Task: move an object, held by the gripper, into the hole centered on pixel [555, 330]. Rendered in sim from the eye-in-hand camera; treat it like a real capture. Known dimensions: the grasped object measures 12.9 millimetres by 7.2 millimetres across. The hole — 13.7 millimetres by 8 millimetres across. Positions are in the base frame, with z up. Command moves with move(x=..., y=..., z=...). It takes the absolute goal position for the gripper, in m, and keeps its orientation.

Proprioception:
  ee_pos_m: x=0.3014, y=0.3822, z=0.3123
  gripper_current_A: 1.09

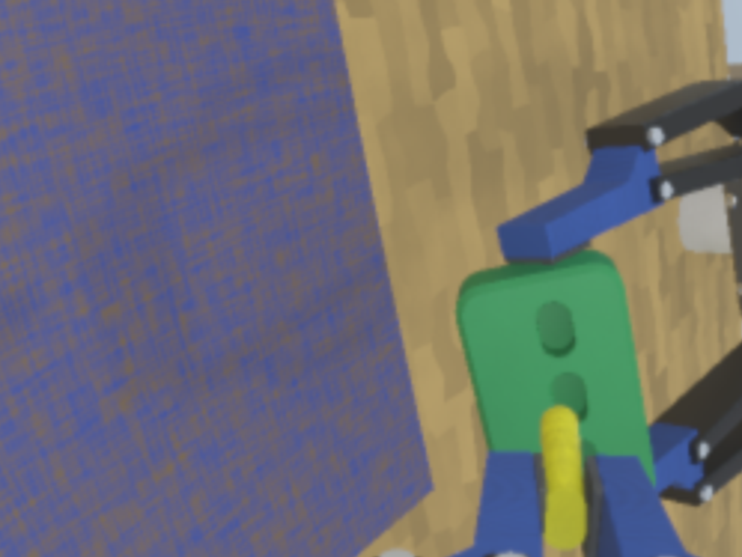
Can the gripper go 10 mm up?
move(x=0.3014, y=0.3822, z=0.3223)

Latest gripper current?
1.09 A
